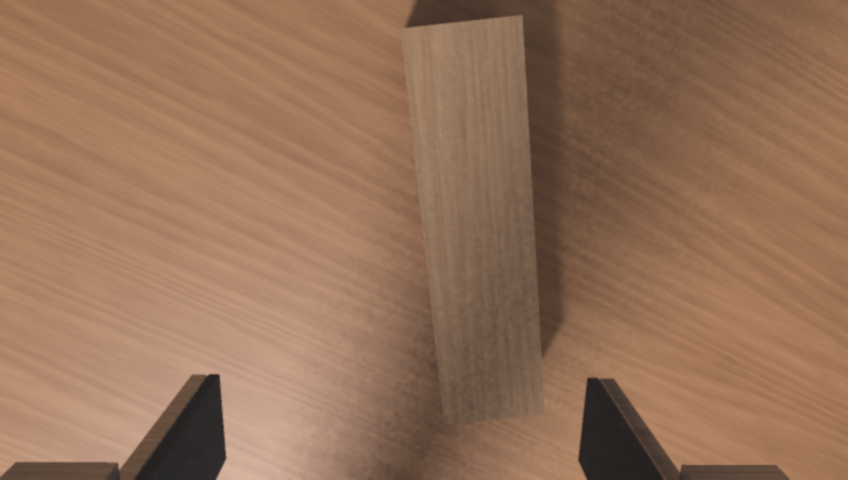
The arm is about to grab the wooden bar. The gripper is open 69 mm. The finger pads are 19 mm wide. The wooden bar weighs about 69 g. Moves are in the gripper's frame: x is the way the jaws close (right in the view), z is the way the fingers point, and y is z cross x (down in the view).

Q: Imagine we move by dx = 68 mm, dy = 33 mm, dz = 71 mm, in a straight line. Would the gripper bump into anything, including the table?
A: No.

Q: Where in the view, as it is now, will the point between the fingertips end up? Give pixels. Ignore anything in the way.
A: [608, 386]

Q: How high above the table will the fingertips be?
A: 34 mm
